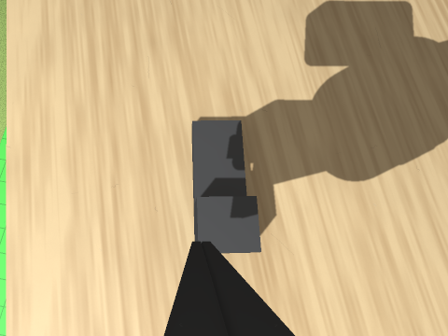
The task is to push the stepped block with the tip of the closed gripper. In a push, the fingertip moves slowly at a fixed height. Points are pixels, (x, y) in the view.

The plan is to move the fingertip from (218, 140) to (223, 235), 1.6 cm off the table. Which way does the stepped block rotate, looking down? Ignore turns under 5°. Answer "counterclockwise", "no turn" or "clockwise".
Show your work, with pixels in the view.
In the view, it goes mostly down.
The center of mass is at (221, 200).
The push's line passes through the center of mass.
Pushing down, through the center of mass, slides it with almost no turn.
Answer: no turn
